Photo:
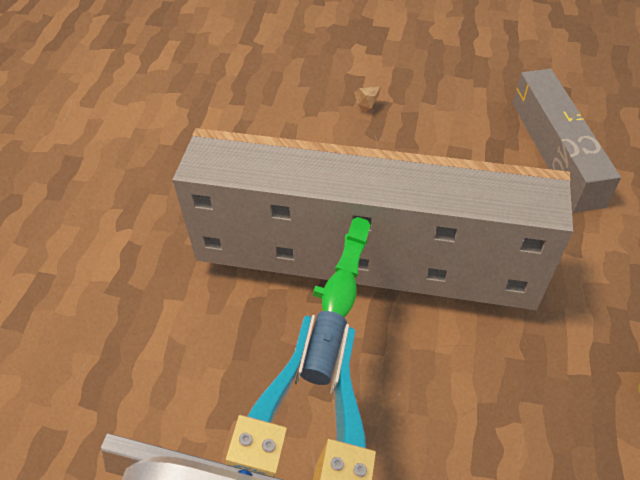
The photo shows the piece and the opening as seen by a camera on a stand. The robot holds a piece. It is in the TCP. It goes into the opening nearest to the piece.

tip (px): [361, 221]
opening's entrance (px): [361, 223]
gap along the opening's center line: 3 mm
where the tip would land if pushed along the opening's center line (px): [362, 217]
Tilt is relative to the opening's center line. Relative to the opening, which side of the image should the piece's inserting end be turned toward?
Left
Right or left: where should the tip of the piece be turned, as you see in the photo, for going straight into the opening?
left
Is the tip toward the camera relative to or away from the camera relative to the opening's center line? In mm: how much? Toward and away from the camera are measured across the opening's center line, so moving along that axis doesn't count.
toward, 5 mm
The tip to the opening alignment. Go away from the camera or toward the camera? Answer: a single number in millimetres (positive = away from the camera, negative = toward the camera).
5
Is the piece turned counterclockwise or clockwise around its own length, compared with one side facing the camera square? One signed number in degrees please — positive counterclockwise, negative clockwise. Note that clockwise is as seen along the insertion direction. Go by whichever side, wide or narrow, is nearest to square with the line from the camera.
-2
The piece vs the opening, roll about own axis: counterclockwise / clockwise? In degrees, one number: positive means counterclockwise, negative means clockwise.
-11
